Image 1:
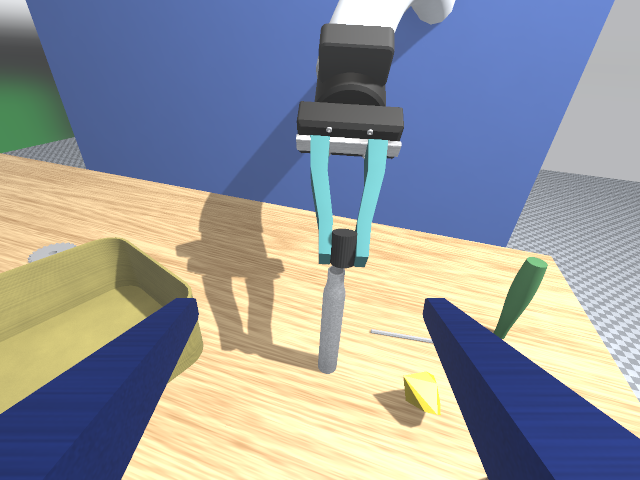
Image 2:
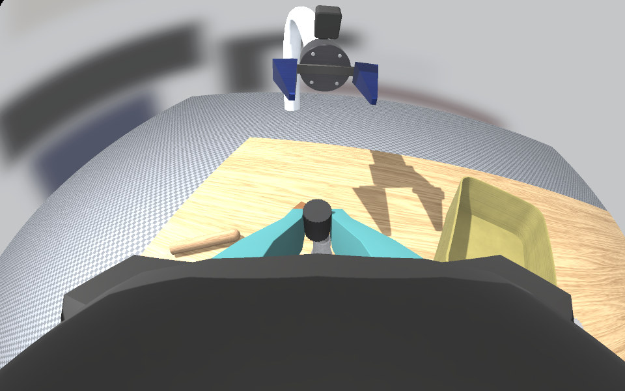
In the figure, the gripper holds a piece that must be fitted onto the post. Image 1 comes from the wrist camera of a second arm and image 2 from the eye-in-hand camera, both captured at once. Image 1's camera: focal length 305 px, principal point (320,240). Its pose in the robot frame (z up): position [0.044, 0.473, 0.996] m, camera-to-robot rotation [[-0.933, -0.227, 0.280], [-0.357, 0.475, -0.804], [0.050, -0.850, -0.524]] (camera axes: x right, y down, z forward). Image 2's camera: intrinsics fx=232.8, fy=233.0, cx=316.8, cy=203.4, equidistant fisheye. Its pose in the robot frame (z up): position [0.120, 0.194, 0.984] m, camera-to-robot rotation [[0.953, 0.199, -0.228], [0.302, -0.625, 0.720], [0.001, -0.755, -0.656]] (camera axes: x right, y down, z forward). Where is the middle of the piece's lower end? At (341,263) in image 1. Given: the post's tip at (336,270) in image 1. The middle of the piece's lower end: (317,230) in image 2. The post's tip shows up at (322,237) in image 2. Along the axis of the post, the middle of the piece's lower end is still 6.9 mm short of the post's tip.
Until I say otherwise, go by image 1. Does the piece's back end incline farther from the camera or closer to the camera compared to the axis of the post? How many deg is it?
Farther, 11.2 degrees
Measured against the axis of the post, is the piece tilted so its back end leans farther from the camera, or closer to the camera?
Farther
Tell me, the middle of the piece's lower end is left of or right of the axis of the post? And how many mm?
Right, 3.4 mm
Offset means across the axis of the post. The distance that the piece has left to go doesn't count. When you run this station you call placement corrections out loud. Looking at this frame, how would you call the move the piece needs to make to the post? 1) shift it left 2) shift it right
1
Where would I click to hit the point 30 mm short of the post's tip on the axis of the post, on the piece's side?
(340,235)
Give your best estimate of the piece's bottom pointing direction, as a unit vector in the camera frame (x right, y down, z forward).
[-0.06, 0.94, 0.35]
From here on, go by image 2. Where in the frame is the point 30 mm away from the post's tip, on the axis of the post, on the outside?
(322,205)
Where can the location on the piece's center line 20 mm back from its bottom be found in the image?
(317,213)
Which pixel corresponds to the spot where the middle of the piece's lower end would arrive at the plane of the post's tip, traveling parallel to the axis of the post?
(317,237)
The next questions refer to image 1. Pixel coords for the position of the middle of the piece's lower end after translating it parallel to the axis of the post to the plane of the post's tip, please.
(341,270)
